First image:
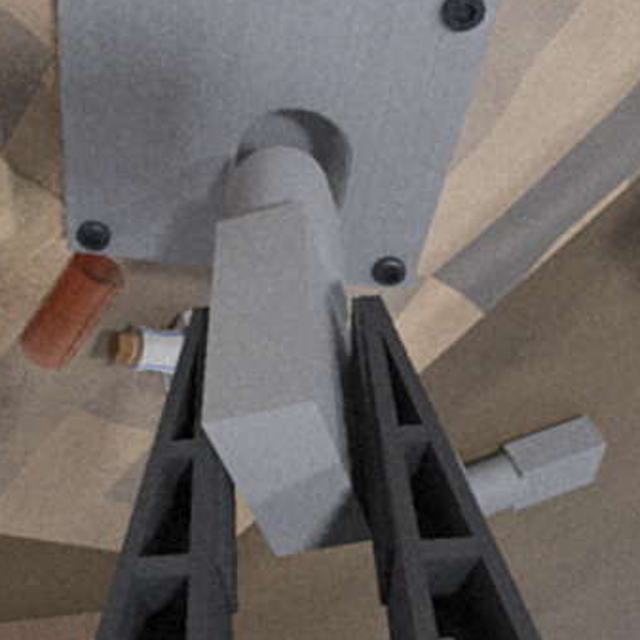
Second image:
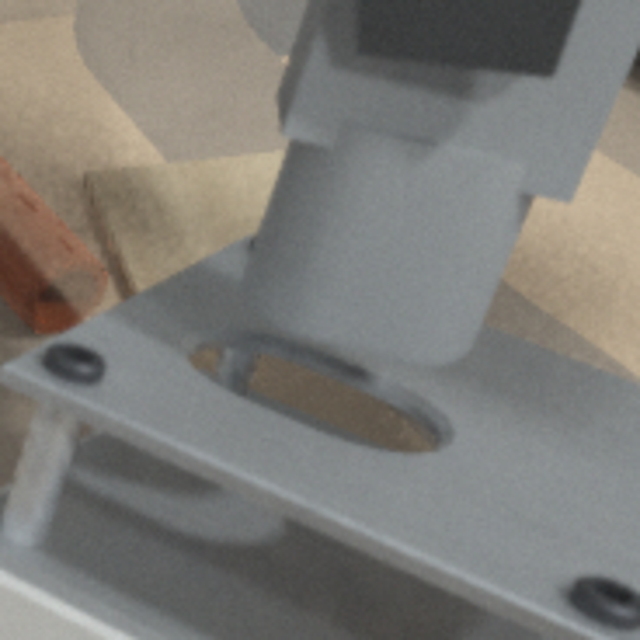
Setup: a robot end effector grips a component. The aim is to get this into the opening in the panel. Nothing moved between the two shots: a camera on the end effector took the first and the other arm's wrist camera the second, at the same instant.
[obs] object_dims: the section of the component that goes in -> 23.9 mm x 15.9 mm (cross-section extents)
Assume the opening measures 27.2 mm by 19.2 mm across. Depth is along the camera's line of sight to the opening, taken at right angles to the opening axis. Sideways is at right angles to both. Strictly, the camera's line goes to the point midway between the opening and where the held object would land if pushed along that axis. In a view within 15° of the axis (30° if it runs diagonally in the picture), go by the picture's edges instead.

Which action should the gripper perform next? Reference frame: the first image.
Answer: Tilt the component's rear end 2° to the left, pivoting on its tip. Roll it 24° clockwise, as seen from its rear end. Then slide it straight in.
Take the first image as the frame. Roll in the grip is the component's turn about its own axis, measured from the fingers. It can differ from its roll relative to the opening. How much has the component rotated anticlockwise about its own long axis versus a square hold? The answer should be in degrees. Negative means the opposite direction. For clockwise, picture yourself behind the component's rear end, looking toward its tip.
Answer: +14
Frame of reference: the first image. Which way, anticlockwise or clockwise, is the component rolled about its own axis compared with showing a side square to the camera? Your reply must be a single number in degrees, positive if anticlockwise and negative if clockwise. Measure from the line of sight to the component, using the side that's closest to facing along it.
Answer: +15
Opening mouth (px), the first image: (288, 178)
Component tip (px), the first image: (285, 201)
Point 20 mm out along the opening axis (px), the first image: (285, 251)
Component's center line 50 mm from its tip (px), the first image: (292, 446)
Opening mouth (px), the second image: (315, 387)
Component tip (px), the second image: (350, 321)
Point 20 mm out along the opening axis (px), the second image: (378, 217)
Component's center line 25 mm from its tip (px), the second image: (435, 101)
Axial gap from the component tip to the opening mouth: 8 mm
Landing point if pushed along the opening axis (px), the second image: (324, 390)
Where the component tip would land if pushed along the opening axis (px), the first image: (286, 173)
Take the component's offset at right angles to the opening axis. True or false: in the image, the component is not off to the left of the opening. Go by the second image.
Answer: True
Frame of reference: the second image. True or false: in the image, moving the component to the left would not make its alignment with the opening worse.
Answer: True
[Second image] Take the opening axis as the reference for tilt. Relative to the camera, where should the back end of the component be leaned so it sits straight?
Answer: Away from the camera
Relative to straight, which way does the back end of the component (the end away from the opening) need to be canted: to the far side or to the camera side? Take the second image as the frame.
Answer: Far side
